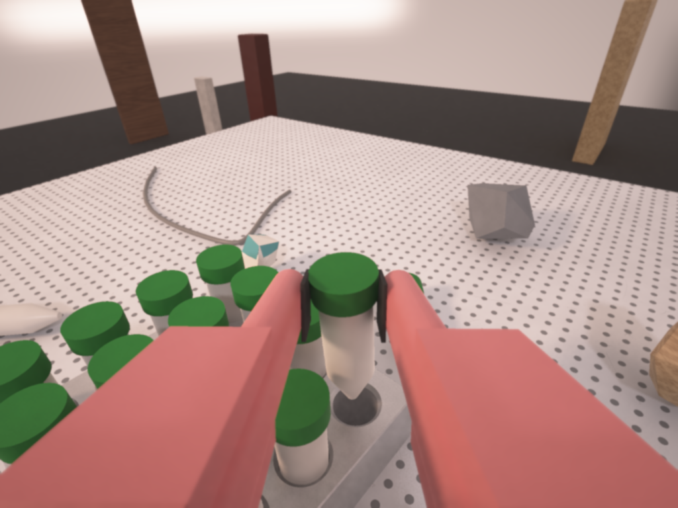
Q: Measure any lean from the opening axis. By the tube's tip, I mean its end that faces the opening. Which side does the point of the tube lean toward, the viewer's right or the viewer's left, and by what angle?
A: The viewer's right, 2°
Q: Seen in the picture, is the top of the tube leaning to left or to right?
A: left
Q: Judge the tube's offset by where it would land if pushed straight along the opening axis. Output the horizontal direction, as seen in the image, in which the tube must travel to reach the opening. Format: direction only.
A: right
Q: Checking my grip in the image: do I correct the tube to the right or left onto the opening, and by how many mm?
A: Right, 1.5 mm
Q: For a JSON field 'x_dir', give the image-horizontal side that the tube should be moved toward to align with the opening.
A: right
